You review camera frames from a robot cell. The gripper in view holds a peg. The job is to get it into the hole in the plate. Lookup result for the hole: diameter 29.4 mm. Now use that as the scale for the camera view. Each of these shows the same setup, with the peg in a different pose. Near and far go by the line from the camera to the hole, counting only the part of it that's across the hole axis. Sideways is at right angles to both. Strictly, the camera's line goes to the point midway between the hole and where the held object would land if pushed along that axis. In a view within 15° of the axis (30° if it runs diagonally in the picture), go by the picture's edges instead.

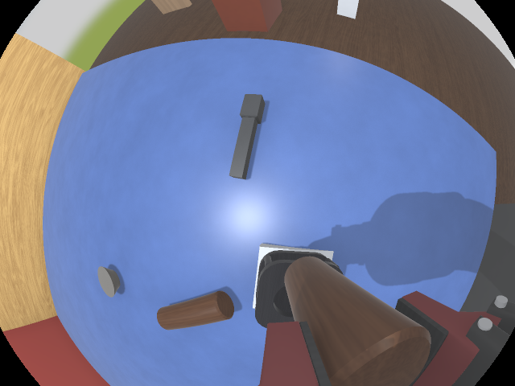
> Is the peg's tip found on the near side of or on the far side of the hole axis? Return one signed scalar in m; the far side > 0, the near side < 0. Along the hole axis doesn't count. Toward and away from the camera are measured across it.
-0.0159
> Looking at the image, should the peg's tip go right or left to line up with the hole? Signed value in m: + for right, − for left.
-0.0132
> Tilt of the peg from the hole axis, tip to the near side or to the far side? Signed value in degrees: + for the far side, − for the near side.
7.2

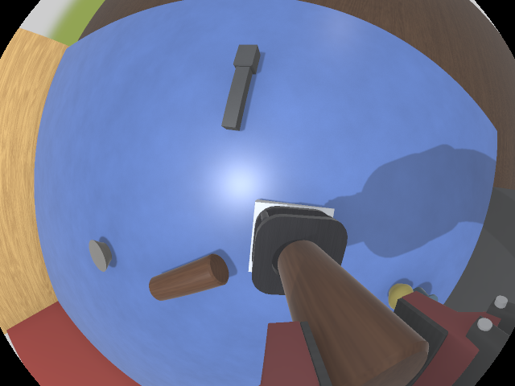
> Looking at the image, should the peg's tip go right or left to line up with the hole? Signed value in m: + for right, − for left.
-0.0027
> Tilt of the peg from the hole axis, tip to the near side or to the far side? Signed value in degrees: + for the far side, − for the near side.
7.3

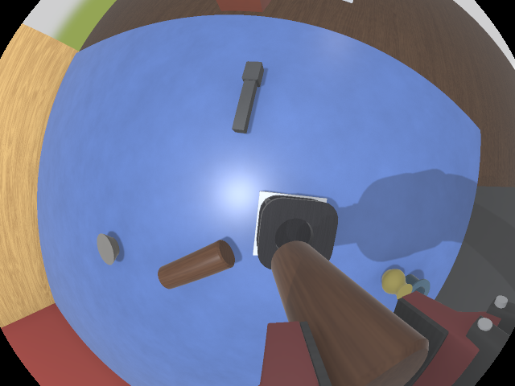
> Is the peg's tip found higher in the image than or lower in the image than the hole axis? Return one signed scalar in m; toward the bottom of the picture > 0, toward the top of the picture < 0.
0.0079
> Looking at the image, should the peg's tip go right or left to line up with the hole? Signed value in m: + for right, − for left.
0.0060
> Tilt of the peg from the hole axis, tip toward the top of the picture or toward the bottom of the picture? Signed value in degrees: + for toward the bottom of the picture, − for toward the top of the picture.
3.8

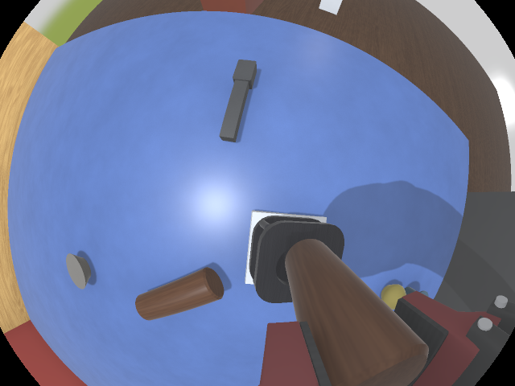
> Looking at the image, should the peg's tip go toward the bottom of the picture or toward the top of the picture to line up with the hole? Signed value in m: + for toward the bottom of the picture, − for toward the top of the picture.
0.0070
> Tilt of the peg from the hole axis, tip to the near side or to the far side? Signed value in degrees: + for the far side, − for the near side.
9.8

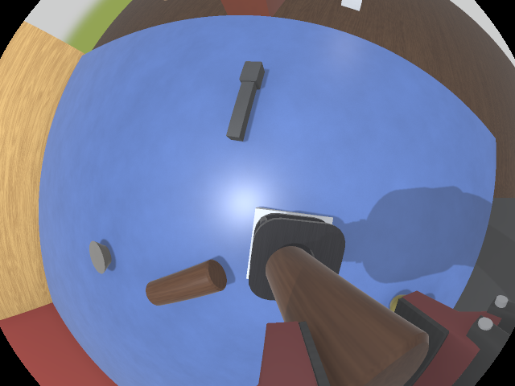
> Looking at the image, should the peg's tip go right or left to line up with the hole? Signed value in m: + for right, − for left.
0.0031
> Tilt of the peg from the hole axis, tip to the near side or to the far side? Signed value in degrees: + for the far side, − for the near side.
1.2

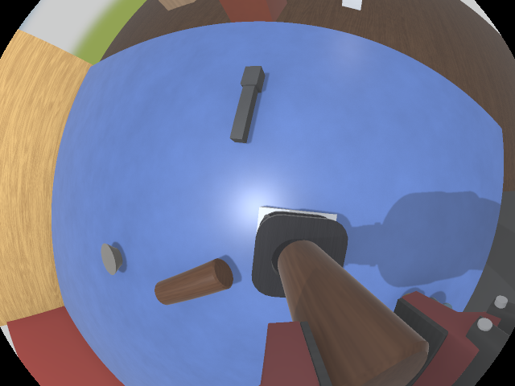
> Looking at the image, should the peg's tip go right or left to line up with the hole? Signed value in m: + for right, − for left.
-0.0030
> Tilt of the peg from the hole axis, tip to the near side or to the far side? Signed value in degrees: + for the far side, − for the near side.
-2.4

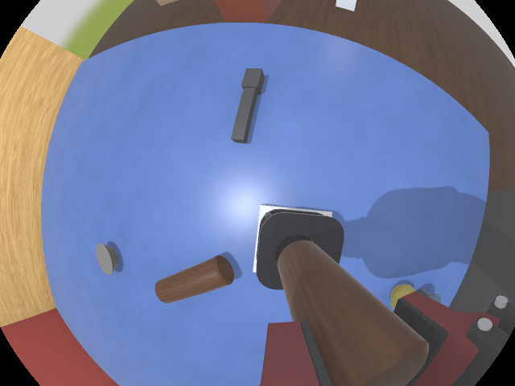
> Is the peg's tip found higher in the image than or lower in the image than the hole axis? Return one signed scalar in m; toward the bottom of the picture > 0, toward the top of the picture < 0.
0.0000
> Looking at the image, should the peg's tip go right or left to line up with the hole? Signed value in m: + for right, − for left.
0.0000
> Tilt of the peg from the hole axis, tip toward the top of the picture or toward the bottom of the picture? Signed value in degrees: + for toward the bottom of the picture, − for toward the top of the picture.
0.0

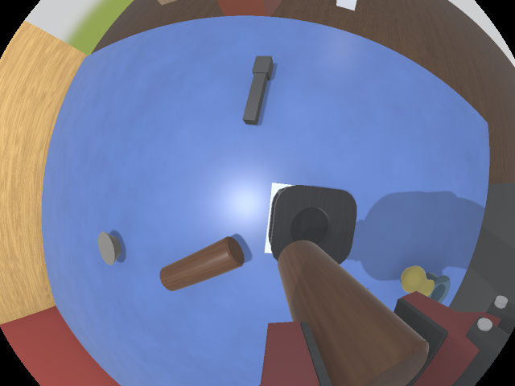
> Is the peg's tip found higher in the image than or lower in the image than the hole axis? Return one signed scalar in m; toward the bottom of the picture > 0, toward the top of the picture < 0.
0.0181
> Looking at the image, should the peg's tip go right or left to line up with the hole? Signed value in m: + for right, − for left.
0.0099
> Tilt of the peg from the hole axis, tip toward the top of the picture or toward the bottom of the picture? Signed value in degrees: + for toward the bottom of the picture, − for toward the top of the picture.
0.0
